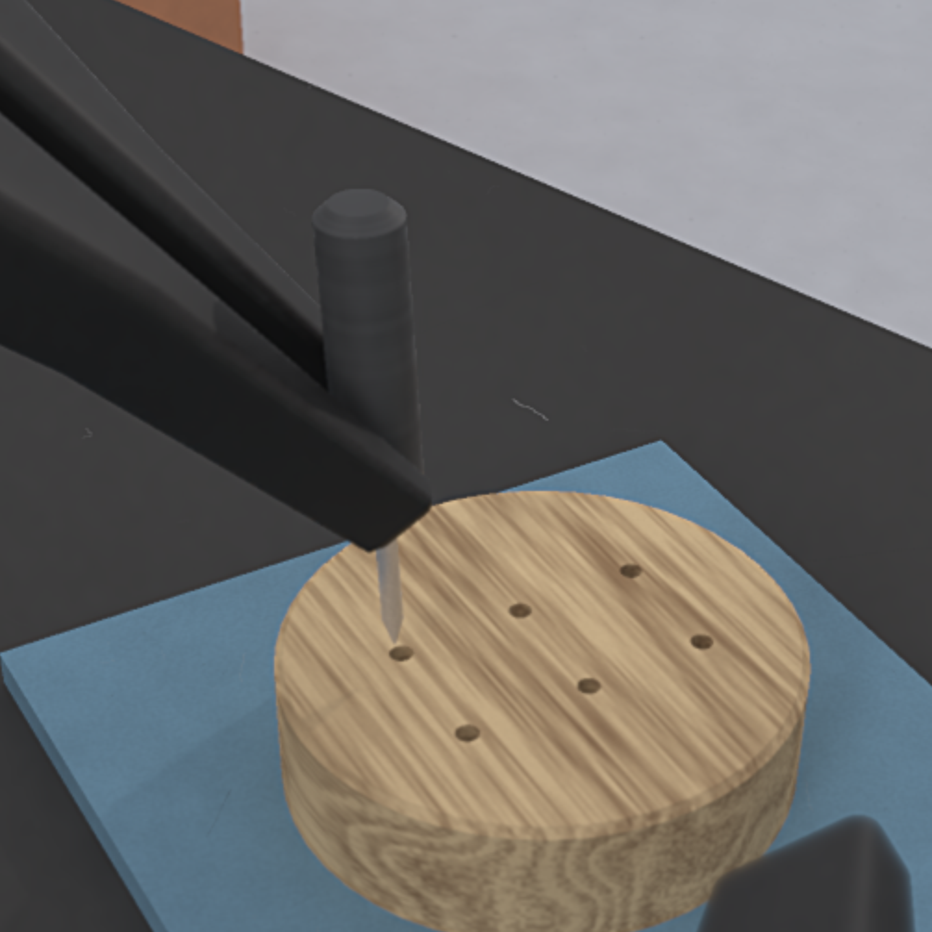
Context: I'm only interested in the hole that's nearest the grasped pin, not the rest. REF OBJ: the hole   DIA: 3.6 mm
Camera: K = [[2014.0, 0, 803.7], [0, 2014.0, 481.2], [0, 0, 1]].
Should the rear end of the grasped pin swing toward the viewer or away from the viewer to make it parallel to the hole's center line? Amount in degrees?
Toward, 1°
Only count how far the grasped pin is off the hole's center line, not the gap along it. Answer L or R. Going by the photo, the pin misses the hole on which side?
L
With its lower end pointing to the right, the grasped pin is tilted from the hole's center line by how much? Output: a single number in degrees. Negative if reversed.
2
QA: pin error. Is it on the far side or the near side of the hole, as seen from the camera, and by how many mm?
Near side, 1.9 mm
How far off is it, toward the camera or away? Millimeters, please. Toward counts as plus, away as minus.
+1.9 mm
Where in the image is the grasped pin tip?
(394, 643)
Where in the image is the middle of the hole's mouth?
(401, 653)
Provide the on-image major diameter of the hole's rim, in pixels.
25 px
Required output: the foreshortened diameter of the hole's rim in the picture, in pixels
16 px
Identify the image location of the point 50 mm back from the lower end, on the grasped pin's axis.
(370, 354)
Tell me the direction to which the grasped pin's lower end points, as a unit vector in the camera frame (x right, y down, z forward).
[-0.05, 0.82, 0.57]
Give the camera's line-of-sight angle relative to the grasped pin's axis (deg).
51°
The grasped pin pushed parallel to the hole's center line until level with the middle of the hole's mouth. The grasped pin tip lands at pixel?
(395, 662)
